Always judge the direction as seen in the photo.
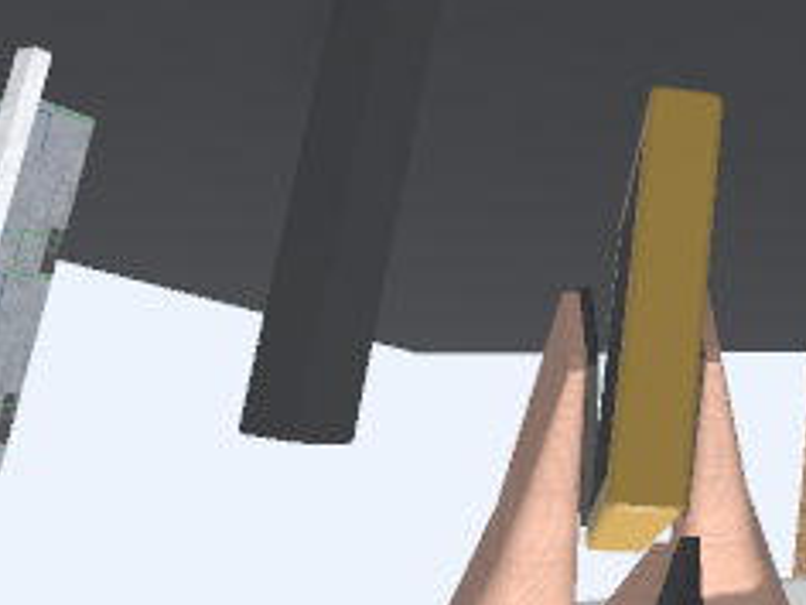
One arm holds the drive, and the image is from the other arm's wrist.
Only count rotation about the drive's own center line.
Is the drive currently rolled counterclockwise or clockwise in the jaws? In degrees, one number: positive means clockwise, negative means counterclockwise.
+9
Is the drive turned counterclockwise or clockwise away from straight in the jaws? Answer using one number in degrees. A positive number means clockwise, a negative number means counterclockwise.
+9
